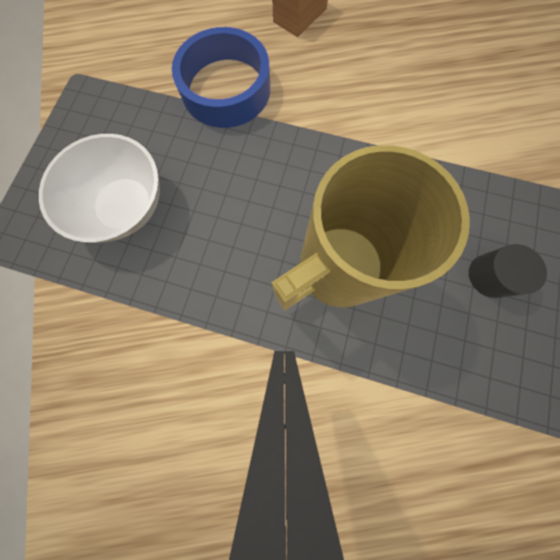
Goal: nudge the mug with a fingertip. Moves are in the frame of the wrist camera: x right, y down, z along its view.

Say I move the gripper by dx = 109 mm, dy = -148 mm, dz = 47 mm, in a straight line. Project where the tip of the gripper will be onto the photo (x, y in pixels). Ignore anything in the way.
[434, 129]

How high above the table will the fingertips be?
55 mm

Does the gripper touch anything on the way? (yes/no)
yes

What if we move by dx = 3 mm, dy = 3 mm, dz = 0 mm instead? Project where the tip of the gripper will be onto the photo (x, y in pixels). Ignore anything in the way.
[289, 362]

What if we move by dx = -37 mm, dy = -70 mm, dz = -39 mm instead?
[185, 197]

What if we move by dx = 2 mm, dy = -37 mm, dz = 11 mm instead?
[287, 285]

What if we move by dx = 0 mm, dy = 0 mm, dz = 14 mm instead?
[283, 349]
